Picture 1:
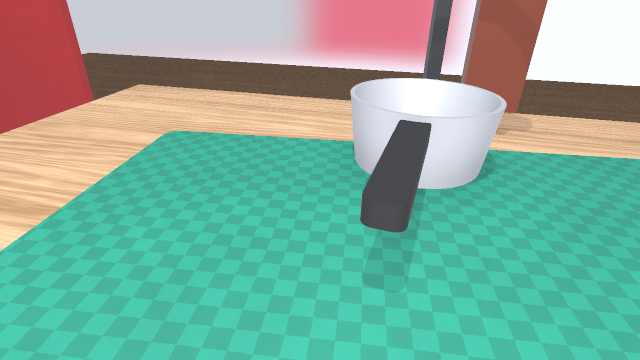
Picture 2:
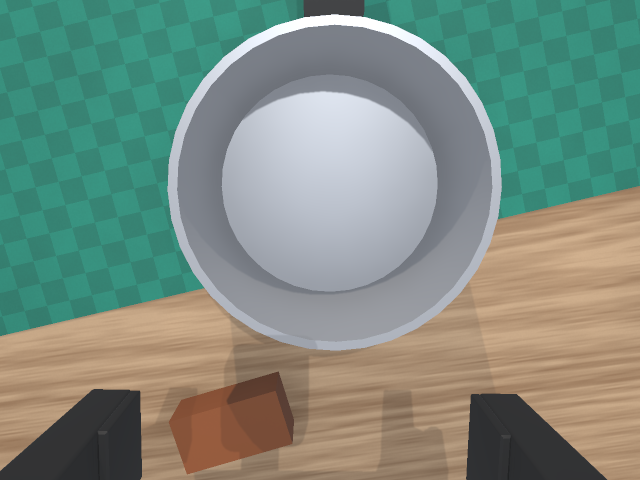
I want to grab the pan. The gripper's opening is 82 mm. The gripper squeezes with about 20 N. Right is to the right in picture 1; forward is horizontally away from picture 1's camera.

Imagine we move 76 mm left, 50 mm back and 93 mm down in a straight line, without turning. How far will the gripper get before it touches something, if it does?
All the way
